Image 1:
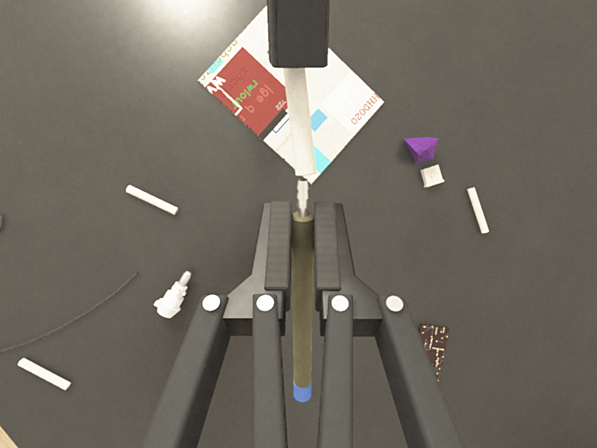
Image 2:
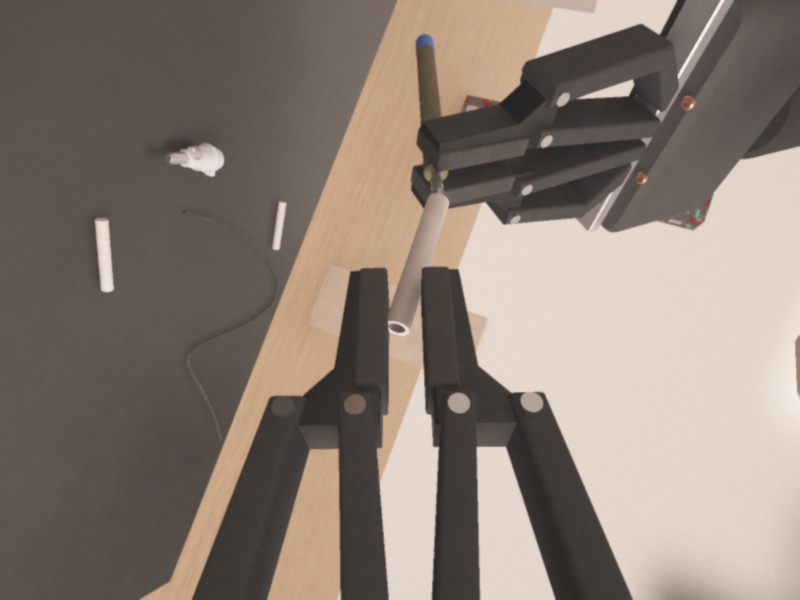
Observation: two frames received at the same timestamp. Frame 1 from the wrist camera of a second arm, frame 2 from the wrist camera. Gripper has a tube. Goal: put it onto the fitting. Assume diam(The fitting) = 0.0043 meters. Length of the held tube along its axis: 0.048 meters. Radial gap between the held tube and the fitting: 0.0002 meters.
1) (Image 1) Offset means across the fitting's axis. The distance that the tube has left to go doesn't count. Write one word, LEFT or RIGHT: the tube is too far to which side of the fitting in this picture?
RIGHT
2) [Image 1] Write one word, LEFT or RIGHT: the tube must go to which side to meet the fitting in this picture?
LEFT
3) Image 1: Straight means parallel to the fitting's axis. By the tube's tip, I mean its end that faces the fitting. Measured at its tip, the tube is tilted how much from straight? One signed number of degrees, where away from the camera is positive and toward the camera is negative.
-16°
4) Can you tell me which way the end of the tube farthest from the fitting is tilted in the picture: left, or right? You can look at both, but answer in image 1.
Left
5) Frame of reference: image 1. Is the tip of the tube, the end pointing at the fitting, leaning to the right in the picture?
Yes
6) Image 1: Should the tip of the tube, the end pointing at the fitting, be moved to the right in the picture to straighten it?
No
